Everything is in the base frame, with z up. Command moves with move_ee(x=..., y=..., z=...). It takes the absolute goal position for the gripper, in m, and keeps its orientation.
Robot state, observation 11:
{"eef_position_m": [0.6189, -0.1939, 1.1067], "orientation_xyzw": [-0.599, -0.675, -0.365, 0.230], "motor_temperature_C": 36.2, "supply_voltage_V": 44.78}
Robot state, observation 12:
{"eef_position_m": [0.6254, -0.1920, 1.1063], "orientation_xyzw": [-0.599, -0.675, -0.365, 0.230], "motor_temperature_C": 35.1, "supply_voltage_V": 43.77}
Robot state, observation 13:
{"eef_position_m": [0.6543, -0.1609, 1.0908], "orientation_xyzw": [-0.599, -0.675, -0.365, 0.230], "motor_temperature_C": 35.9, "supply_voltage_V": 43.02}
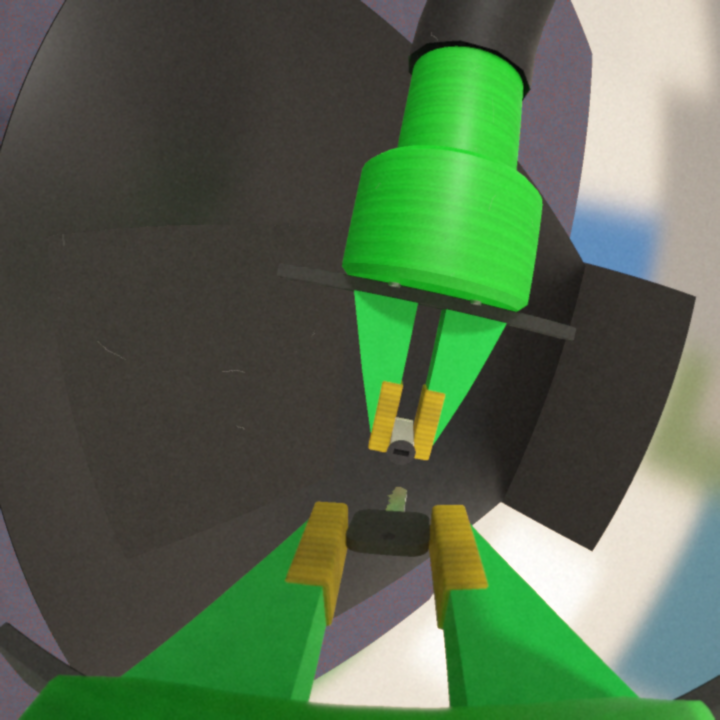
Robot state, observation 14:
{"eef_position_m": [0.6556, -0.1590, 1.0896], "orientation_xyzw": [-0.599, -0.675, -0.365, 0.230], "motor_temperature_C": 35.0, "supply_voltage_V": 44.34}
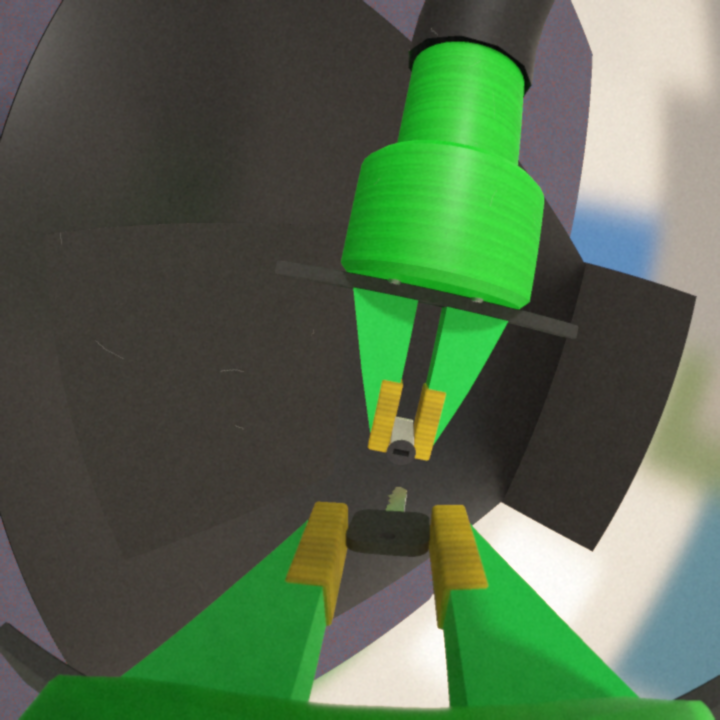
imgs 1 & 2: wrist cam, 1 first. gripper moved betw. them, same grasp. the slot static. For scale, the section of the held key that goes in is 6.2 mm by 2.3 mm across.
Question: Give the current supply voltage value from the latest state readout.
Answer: 44.34 V
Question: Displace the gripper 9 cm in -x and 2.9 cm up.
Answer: move_ee(x=0.5656, y=-0.1590, z=1.1186)
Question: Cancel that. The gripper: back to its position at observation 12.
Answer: move_ee(x=0.6254, y=-0.1920, z=1.1063)
